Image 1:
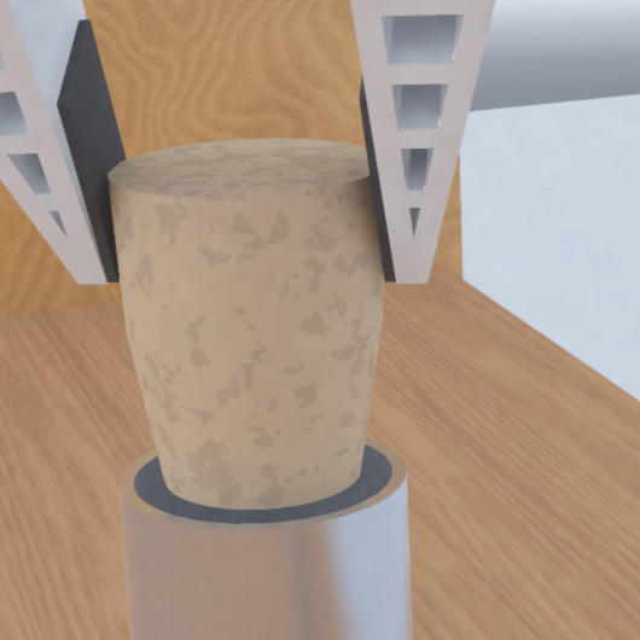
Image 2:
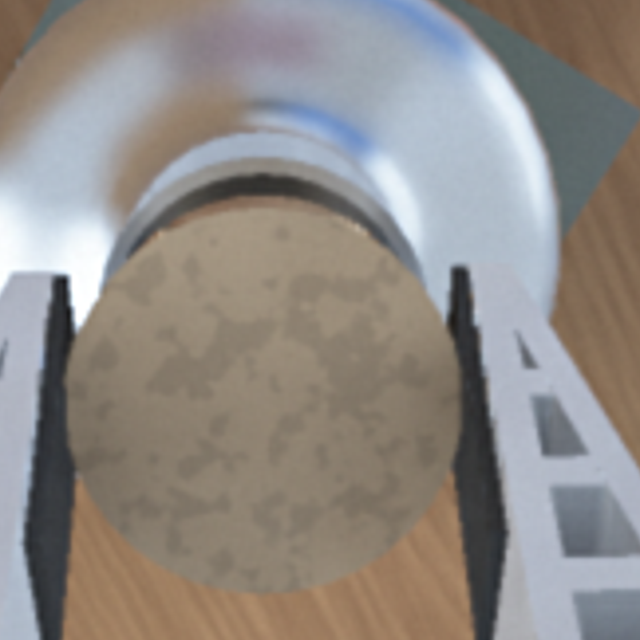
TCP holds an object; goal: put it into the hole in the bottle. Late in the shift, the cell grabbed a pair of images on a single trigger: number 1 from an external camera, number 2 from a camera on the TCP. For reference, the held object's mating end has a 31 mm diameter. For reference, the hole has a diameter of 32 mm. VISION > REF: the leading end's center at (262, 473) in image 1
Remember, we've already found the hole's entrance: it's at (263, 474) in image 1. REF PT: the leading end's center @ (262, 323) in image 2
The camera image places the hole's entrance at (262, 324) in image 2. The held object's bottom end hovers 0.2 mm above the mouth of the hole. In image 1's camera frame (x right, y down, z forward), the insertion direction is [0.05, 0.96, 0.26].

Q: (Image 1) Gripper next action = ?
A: It's lined up and straight, so slide it straight in.
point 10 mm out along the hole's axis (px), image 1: (258, 397)
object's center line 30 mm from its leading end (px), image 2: (263, 383)
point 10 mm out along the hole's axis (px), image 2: (263, 342)
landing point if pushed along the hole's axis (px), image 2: (262, 323)
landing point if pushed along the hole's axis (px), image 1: (262, 474)
